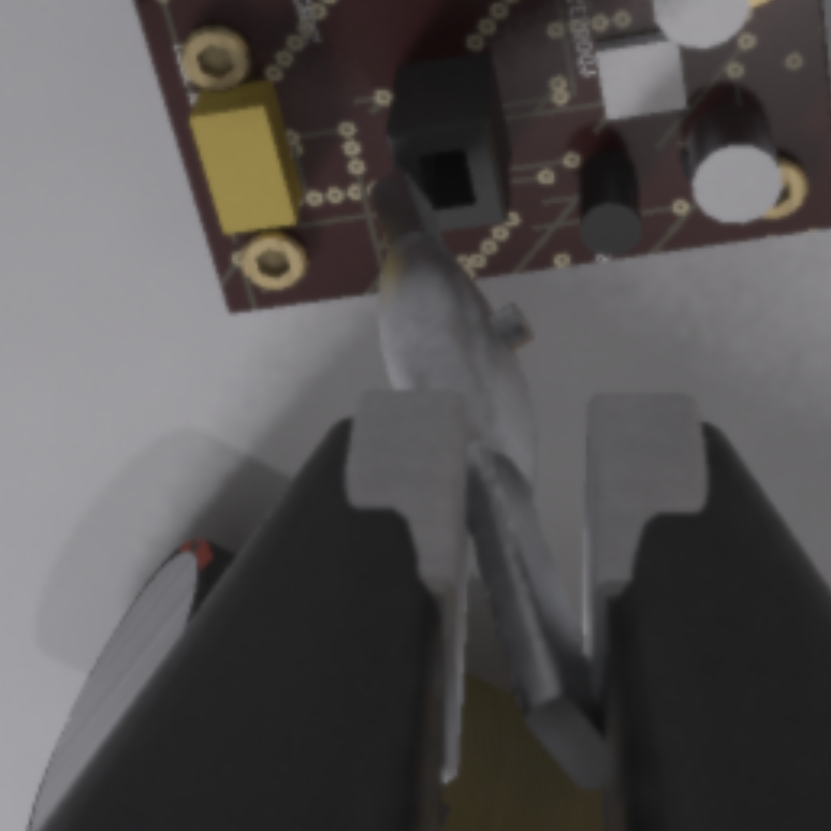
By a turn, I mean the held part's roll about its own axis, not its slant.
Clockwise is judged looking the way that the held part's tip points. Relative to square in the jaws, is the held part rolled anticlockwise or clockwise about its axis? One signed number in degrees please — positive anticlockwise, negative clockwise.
31
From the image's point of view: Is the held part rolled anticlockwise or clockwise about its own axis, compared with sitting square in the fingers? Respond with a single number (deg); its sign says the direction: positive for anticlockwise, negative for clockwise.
31
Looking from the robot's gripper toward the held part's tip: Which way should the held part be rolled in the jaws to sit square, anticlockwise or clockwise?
clockwise
